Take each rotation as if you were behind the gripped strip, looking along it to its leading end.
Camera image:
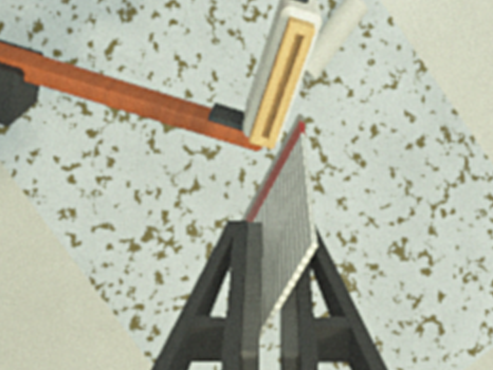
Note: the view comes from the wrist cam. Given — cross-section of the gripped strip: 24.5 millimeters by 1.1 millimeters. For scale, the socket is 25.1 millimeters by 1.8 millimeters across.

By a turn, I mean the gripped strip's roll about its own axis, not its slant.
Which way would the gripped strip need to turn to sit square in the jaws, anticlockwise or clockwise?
Anticlockwise
